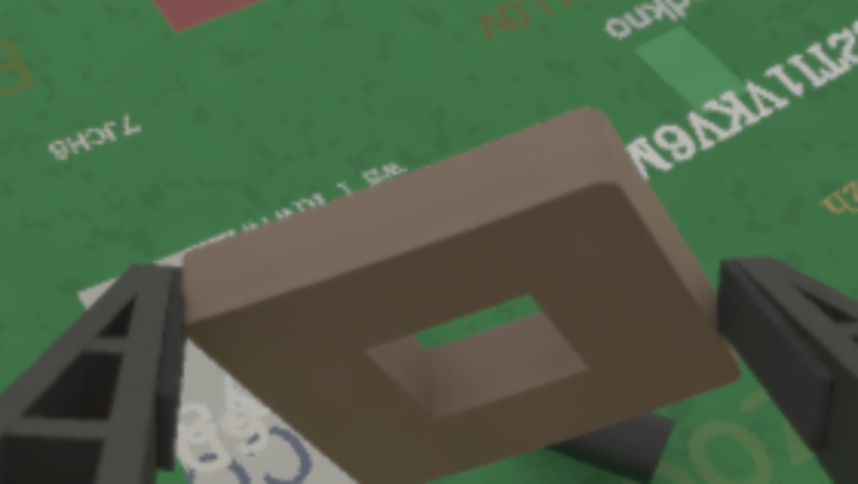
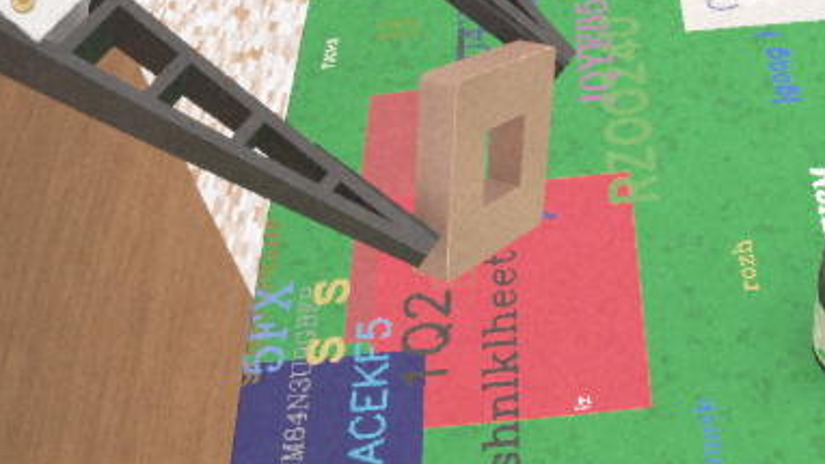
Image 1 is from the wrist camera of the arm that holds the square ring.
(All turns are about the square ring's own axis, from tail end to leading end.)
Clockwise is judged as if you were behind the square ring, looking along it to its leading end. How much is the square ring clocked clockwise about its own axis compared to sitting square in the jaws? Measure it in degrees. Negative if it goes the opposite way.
-29.6

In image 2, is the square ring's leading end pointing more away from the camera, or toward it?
toward

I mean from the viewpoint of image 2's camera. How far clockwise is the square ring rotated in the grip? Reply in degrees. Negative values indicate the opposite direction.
29.6
